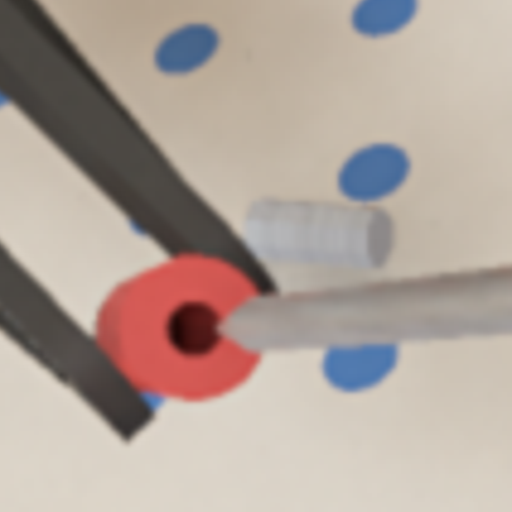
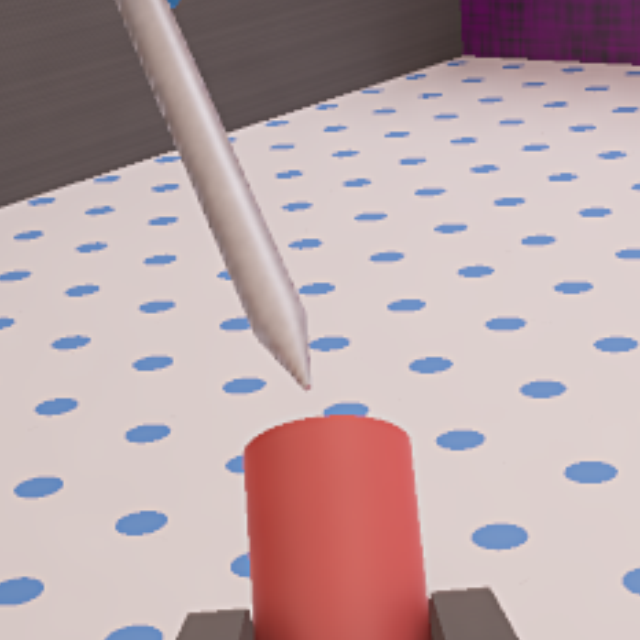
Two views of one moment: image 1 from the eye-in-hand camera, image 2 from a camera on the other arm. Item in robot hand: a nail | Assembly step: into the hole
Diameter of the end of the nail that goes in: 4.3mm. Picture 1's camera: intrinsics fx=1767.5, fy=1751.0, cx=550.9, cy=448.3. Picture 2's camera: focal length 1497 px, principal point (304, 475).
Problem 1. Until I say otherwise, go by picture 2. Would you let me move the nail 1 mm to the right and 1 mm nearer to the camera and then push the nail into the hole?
Not yet. Swing the nail's rear end 15.2 degrees to the right and 11.2 degrees nearer to the camera, pivoting on its tip. Then make that move, and push it straight in.
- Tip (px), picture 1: (220, 328)
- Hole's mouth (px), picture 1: (194, 329)
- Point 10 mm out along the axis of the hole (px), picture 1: (210, 327)
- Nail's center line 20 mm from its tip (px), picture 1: (348, 316)
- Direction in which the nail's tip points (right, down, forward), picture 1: [-0.60, -0.01, 0.80]
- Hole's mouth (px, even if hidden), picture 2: (327, 450)
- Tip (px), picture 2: (307, 387)
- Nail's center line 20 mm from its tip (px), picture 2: (227, 202)
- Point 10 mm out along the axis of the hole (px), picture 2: (316, 327)
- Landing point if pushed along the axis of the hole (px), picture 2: (313, 457)
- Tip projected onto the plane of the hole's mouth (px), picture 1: (211, 329)
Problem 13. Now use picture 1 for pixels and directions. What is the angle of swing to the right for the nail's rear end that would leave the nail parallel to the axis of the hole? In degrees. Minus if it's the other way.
-18.6
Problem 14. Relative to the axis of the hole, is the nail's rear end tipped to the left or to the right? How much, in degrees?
Right, 18.6 degrees
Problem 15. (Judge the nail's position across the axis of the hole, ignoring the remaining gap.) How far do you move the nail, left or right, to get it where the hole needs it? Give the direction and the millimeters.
1 mm left
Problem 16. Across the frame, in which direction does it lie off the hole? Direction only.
right
